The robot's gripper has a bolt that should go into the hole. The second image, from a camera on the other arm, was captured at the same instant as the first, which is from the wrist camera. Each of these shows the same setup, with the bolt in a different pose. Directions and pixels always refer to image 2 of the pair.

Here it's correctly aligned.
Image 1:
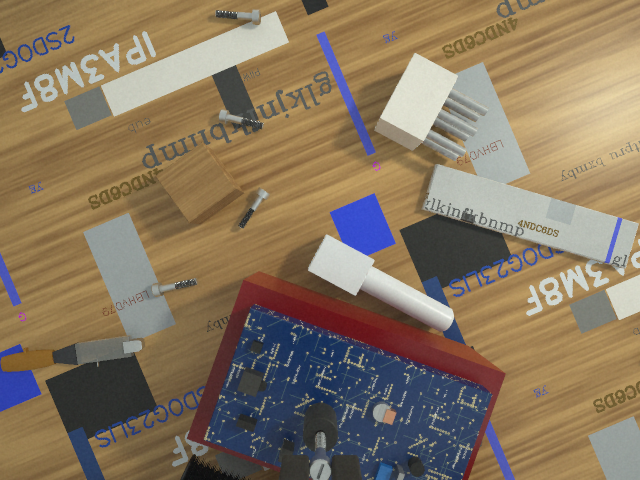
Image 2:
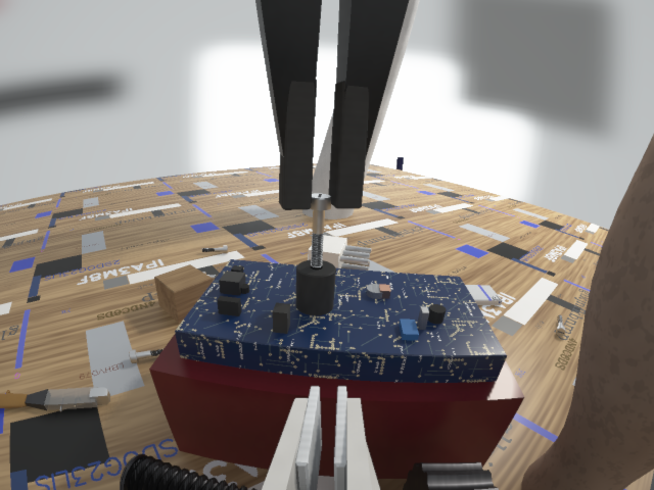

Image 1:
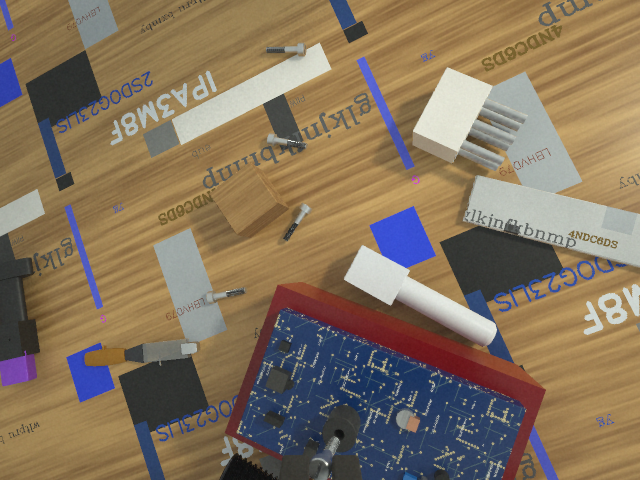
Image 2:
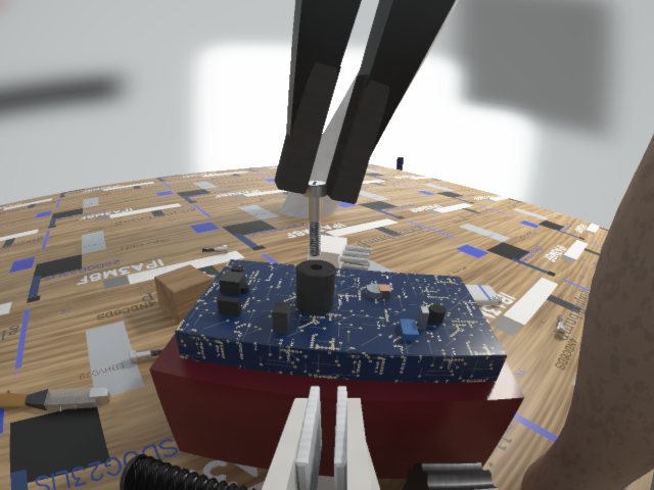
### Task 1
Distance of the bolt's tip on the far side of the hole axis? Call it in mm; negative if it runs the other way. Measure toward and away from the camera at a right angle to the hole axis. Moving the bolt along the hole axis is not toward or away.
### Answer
-1.0
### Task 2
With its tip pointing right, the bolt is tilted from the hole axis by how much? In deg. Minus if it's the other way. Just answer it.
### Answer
+3
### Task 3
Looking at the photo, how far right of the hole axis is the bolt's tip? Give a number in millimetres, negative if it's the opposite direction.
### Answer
-0.7
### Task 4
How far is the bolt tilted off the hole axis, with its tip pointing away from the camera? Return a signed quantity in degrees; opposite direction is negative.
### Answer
+1
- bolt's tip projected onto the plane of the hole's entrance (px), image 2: (314, 268)
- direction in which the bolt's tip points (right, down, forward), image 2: [-0.01, 0.93, 0.37]

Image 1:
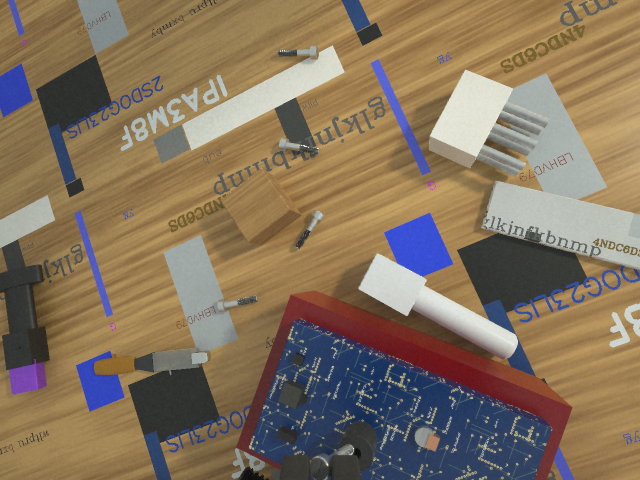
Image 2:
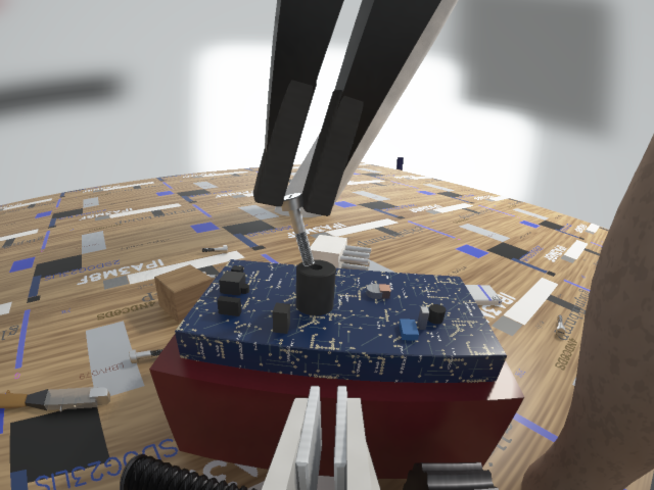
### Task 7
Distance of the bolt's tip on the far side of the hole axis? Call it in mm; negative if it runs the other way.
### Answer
+0.9
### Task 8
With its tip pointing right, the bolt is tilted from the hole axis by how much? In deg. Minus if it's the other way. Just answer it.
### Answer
+16
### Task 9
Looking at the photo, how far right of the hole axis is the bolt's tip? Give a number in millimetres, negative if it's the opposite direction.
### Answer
-2.5
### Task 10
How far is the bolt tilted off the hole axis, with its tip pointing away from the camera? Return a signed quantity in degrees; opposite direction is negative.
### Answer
-1
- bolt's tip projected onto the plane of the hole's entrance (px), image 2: (309, 265)
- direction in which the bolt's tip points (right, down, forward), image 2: [0.23, 0.91, 0.34]

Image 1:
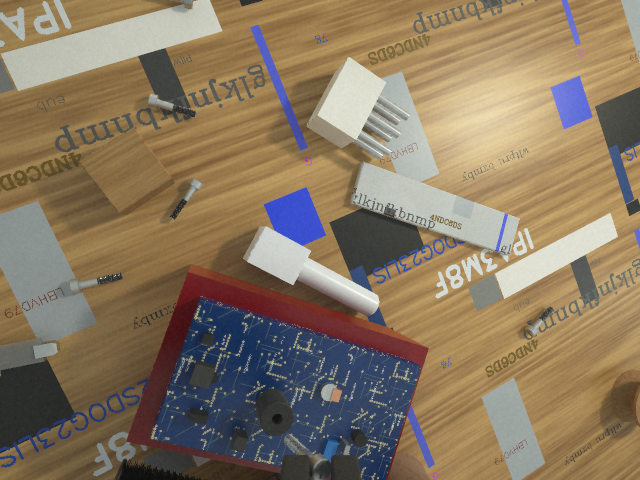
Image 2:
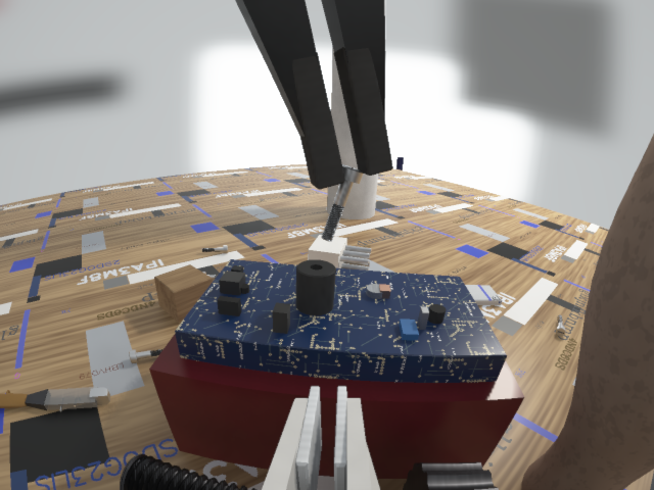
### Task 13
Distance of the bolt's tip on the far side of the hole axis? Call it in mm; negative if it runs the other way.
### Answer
-2.3
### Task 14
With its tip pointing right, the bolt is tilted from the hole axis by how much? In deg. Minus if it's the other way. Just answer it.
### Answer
-16
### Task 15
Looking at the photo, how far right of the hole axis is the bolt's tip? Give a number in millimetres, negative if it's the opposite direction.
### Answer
+2.9
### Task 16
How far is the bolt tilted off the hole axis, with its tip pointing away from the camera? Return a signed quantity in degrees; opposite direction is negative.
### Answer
-4
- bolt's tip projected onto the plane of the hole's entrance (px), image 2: (324, 270)
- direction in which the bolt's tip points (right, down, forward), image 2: [-0.32, 0.90, 0.28]
